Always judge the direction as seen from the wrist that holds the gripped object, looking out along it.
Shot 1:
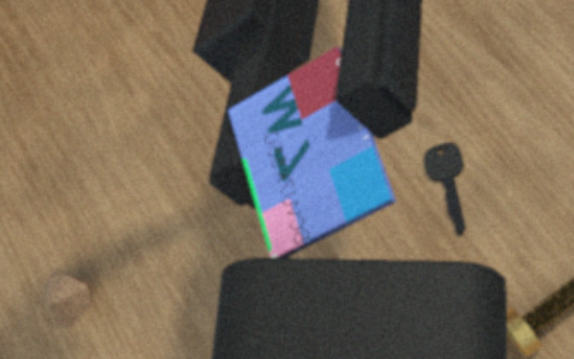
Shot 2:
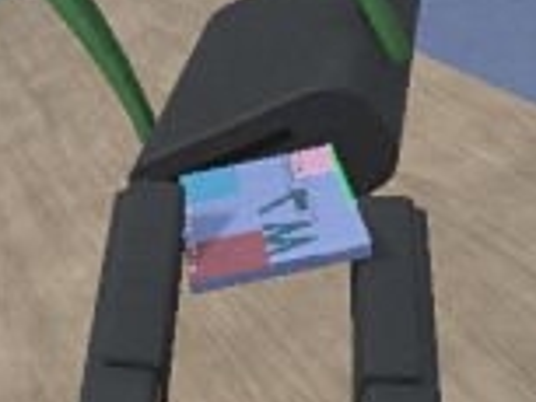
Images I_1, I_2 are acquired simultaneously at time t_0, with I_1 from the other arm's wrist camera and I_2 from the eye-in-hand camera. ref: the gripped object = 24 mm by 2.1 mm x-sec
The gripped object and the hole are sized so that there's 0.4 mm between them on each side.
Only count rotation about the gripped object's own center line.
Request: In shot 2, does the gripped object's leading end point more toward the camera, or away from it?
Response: Away

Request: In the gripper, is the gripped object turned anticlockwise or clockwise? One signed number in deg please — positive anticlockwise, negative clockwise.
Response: 13.8
